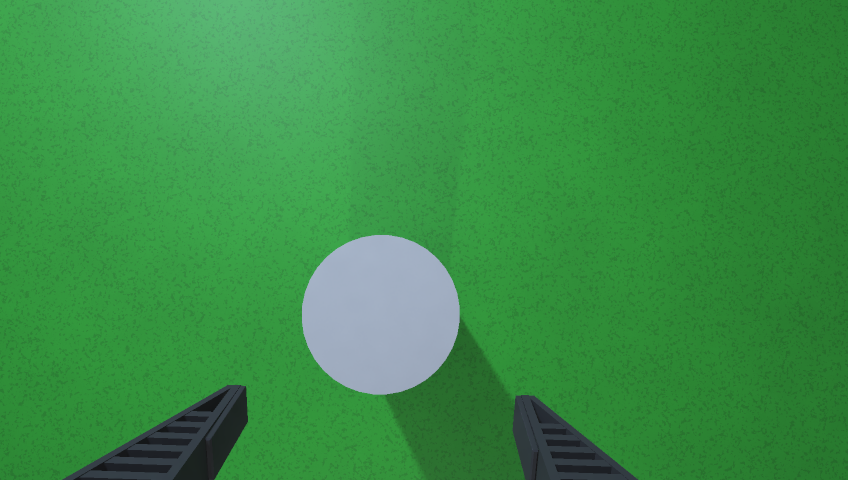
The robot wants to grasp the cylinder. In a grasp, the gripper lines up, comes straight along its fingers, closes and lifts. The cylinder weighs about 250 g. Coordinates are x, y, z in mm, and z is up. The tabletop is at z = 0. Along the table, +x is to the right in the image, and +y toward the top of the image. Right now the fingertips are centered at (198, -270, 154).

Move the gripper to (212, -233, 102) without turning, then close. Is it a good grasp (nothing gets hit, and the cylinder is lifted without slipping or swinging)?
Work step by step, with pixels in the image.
Open fingertips: (336, 272) and (526, 279)
Their height above the table: 102 mm
Way in: a finger hits the cylinder at (319, 298).
Answer: No.

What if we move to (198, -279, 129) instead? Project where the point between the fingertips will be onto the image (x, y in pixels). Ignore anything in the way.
(386, 418)

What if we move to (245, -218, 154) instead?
(551, 216)

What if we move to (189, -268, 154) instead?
(348, 397)

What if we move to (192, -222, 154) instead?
(361, 230)

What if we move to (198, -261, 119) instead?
(389, 356)

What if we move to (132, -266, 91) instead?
(226, 361)
